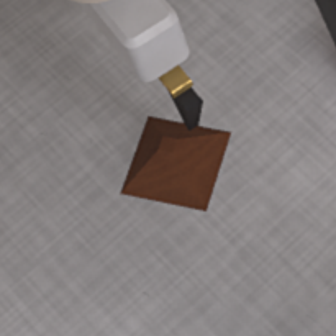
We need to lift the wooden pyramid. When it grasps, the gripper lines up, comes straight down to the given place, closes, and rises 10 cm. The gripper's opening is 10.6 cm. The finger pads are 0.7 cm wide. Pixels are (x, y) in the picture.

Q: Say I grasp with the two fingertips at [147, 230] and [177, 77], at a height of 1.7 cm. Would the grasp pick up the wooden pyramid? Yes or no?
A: No
